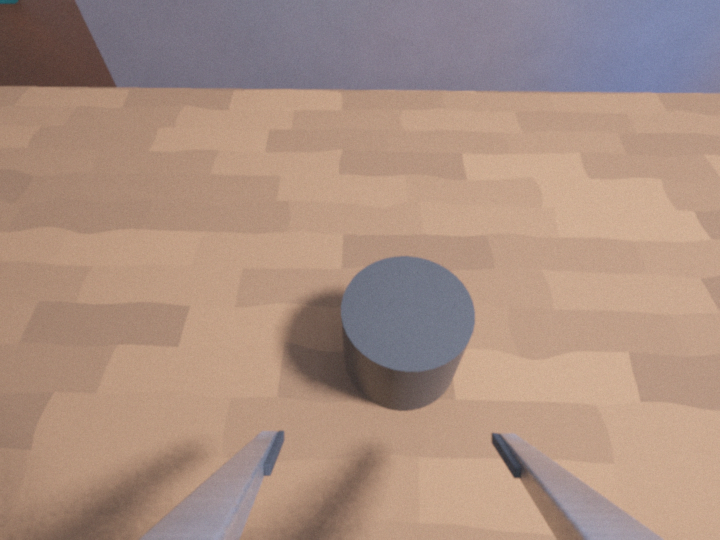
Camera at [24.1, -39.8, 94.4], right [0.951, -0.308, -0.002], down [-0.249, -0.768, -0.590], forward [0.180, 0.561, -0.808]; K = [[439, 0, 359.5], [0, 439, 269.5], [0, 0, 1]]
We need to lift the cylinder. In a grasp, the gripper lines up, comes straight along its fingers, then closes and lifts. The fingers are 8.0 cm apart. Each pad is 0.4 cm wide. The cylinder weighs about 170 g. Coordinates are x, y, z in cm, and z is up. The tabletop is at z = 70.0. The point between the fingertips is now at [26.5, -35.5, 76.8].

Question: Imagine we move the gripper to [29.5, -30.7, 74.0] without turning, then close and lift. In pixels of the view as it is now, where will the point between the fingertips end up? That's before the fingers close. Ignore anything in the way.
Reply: [406, 342]

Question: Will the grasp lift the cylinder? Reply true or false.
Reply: true

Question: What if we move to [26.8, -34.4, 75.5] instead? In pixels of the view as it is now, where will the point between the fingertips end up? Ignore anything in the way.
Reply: [383, 417]

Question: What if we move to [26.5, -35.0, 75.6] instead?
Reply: [382, 433]

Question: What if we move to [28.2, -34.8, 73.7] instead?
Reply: [413, 430]

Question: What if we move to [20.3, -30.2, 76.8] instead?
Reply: [209, 362]
